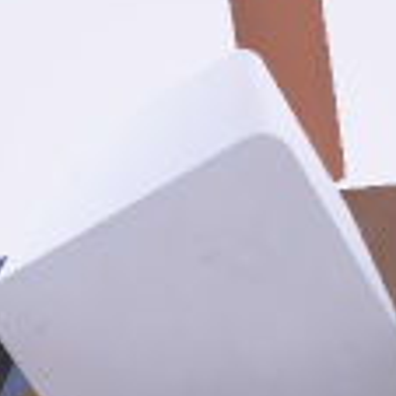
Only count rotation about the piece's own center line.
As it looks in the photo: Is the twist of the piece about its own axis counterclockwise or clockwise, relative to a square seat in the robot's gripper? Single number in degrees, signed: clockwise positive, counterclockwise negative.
-30.4

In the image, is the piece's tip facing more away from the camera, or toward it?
away
